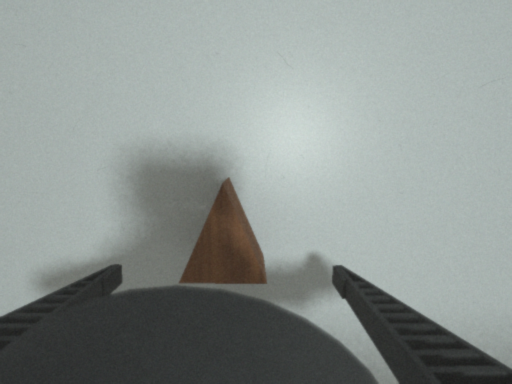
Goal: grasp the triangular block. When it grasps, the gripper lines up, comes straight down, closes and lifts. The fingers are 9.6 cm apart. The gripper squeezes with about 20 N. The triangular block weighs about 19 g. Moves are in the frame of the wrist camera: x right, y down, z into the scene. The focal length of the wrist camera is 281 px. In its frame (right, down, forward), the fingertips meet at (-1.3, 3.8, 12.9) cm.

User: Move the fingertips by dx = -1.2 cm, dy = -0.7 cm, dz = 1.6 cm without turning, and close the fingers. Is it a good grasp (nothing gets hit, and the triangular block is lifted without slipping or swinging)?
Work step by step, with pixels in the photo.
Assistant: Open fingertips: (114, 250) and (301, 251)
Their height above the table: 1.4 cm
Way in: clear.
The fingers overlap it by 2.3 cm from their tips.
Width at the pads: 3.6 cm
Once gripped, the pads press on it about 5° from head-on.
Weight: about 19 g
Center of mass: (226, 238), 0.8 cm horizontally from the middle of where it's gripped
The pads can hold that.
Answer: Yes.

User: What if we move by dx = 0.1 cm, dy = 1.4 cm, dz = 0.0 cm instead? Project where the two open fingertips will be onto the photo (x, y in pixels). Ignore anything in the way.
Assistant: (124, 303) and (333, 304)

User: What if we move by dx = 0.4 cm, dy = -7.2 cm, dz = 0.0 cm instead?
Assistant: (130, 116) and (339, 118)

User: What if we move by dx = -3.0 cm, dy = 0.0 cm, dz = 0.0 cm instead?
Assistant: (55, 273) and (266, 274)
